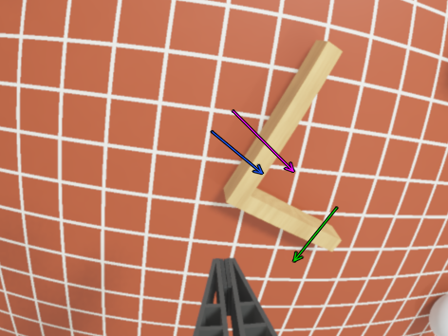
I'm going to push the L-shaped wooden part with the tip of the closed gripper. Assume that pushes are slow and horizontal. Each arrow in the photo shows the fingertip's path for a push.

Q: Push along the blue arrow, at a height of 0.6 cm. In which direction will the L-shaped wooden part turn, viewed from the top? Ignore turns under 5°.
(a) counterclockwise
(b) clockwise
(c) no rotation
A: a
